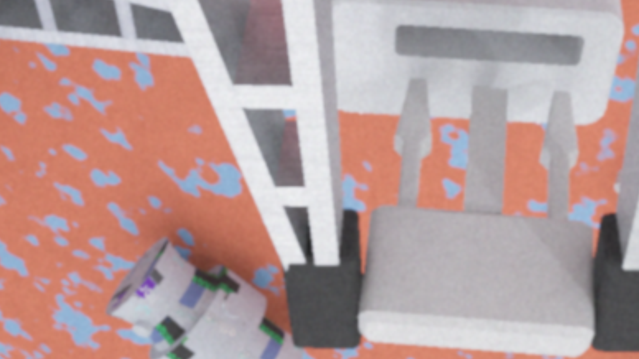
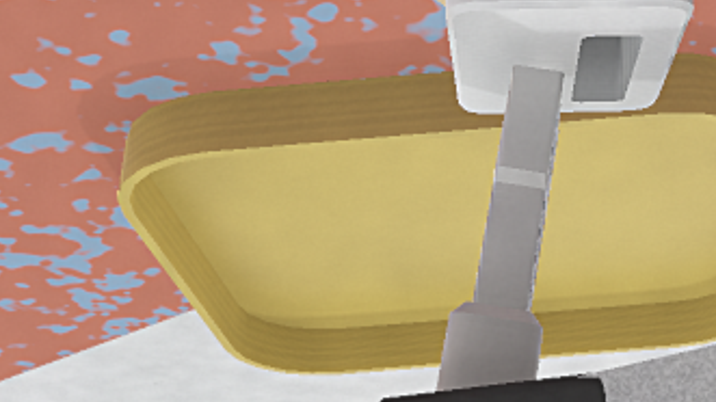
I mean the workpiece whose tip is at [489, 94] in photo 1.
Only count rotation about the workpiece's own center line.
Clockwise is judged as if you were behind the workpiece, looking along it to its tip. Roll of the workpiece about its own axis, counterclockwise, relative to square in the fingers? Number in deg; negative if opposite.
-2
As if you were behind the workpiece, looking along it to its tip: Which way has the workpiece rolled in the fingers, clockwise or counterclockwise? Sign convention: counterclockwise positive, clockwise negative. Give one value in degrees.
-2
